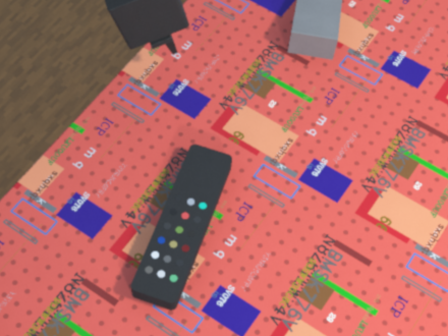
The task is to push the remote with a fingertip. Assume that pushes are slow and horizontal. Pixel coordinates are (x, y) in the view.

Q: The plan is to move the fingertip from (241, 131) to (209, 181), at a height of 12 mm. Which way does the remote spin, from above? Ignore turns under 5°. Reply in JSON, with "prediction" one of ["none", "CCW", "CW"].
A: {"prediction": "none"}
